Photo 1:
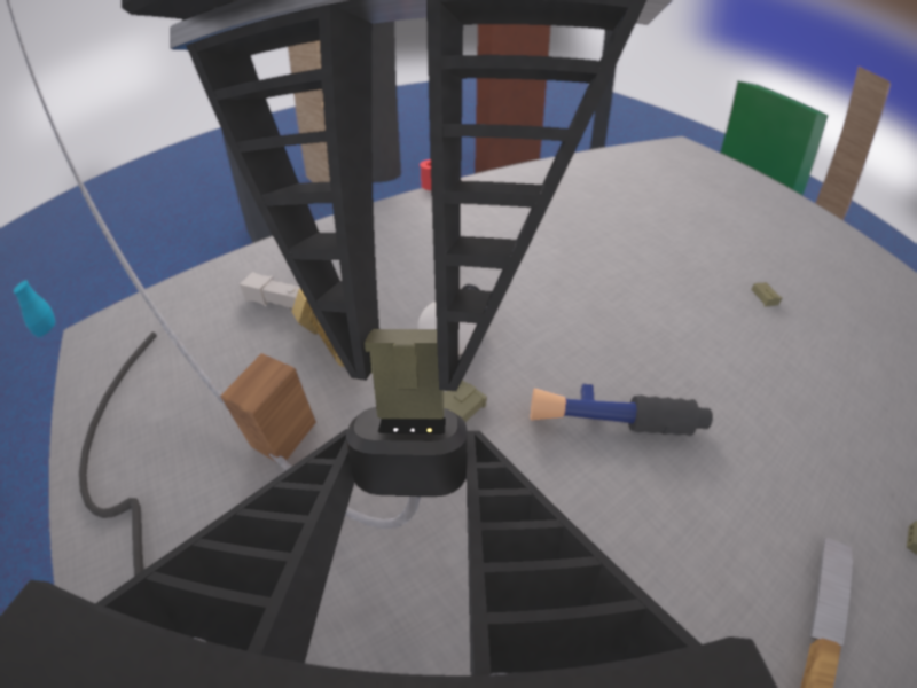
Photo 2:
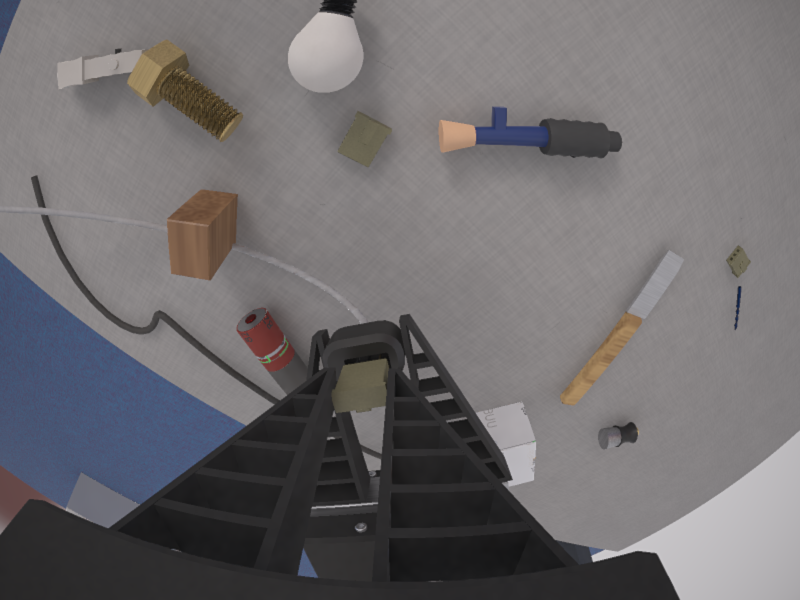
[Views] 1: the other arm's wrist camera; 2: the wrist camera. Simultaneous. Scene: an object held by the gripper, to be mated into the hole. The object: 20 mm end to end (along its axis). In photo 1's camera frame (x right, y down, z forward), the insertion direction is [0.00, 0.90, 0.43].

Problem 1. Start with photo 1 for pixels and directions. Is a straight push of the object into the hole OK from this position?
Yes. It's lined up and straight, so slide it straight in.

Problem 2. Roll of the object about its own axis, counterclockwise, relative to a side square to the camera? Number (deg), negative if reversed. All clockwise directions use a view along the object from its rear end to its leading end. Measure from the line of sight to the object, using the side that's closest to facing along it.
-8

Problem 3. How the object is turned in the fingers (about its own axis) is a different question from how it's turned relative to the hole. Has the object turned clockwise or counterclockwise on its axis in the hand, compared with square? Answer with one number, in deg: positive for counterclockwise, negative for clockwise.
12
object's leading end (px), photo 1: [411, 411]
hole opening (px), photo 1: [412, 425]
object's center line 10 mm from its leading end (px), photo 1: [408, 374]
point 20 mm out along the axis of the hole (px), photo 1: [407, 350]
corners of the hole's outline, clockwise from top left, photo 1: [381, 416], [445, 416], [445, 434], [377, 433]
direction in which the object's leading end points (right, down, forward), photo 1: [0.00, 0.91, 0.42]
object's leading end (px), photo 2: [366, 370]
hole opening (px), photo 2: [367, 365]
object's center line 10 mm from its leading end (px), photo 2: [363, 384]
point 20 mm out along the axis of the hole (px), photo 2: [361, 393]
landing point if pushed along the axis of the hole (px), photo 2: [367, 365]
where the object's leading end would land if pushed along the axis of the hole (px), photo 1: [412, 425]
